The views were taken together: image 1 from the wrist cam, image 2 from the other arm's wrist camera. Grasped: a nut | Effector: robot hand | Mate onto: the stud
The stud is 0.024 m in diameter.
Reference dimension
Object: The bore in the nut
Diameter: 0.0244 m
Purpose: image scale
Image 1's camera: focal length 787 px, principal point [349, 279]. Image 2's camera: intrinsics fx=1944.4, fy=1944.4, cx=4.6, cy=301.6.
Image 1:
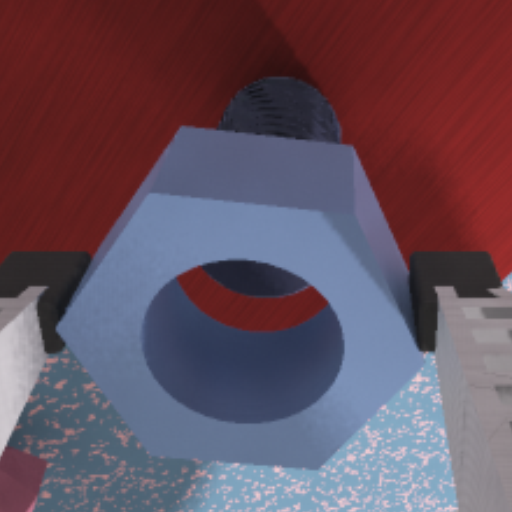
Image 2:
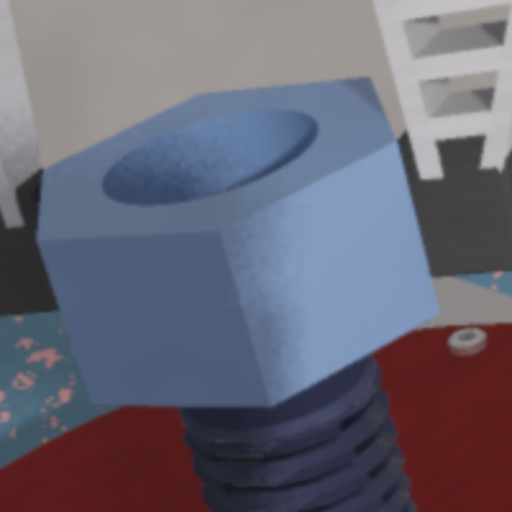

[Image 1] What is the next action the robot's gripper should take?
It's lined up and straight, so guide it straight on.
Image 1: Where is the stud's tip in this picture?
[262, 236]
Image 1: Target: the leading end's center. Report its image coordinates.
[258, 262]
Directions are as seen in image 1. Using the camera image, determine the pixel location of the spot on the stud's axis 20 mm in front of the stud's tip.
[250, 309]
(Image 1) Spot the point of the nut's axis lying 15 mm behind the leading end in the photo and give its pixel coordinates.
[247, 321]
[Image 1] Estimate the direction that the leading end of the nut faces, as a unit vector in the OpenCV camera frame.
[-0.01, -0.52, 0.85]
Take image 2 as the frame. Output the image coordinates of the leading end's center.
[256, 319]
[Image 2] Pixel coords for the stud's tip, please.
[274, 379]
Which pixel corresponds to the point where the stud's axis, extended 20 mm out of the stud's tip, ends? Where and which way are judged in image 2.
[228, 223]
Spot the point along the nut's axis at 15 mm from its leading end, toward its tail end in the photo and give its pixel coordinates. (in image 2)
[221, 200]
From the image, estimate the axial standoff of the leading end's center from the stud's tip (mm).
8
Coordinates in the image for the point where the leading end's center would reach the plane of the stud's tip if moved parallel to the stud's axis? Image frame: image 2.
[274, 379]
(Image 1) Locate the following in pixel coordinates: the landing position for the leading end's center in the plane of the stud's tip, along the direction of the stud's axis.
[262, 236]
